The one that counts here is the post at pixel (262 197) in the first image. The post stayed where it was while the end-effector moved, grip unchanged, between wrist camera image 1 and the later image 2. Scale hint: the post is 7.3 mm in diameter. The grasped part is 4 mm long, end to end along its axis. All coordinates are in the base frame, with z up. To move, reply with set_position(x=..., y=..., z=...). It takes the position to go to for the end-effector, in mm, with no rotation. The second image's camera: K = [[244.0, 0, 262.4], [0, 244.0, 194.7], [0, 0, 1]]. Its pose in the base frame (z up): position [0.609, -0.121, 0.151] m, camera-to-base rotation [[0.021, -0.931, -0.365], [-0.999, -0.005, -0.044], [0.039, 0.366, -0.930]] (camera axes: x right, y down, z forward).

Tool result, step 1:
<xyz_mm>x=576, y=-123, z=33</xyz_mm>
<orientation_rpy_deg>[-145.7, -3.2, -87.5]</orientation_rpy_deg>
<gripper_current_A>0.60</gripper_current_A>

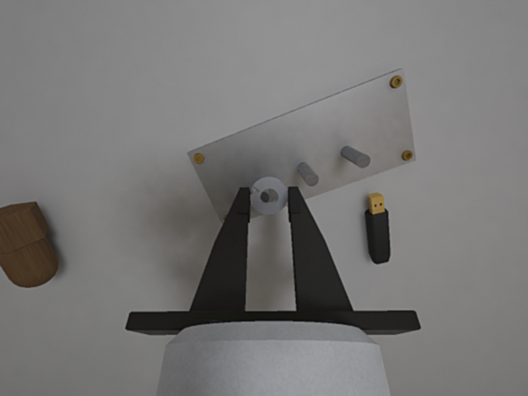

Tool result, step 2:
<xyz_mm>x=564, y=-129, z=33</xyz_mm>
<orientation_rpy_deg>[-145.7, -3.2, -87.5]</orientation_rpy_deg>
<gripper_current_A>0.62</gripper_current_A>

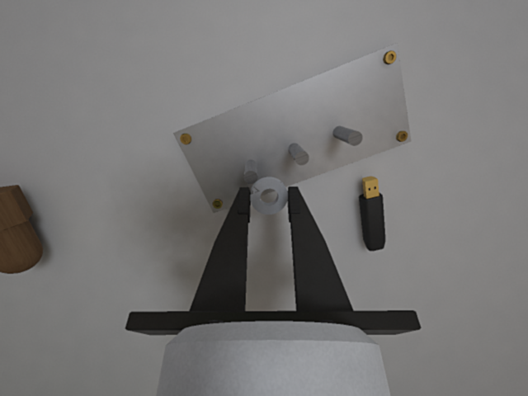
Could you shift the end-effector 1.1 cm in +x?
set_position(x=575, y=-129, z=33)

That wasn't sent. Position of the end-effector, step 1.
x=576, y=-123, z=33
